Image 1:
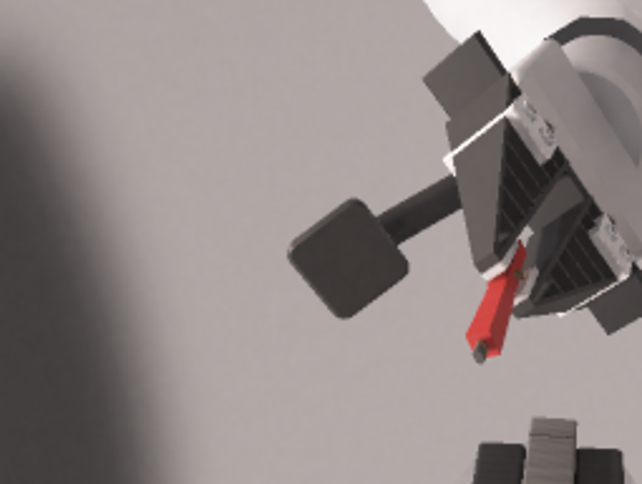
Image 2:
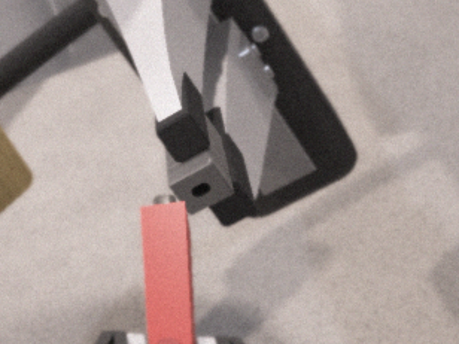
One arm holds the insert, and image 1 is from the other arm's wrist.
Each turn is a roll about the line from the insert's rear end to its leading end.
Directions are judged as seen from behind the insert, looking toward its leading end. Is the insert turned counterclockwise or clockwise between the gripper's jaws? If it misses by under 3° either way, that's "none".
counterclockwise

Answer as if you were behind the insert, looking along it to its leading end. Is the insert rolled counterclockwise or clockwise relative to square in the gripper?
counterclockwise
